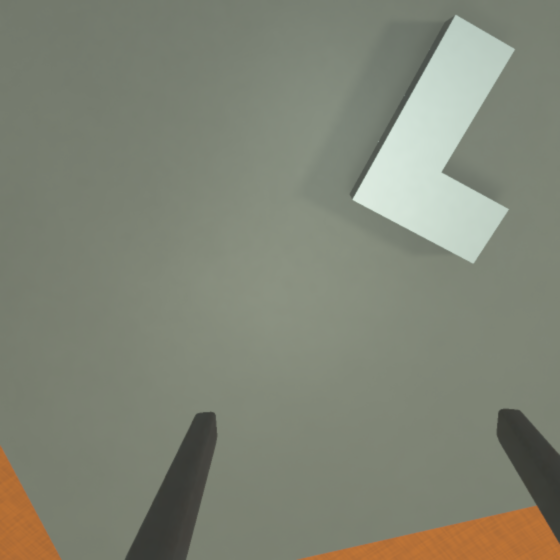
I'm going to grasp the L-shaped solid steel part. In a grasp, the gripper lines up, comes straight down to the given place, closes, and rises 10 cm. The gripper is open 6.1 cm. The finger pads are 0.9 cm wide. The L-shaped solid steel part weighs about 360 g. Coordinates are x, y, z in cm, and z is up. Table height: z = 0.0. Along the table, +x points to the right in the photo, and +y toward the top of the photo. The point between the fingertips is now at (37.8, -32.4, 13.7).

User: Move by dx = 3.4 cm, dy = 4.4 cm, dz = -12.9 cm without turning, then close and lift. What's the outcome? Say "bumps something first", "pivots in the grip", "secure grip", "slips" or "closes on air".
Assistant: secure grip

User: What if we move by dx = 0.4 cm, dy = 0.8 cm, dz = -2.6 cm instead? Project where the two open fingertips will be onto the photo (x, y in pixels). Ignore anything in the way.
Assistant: (245, 345) and (481, 341)
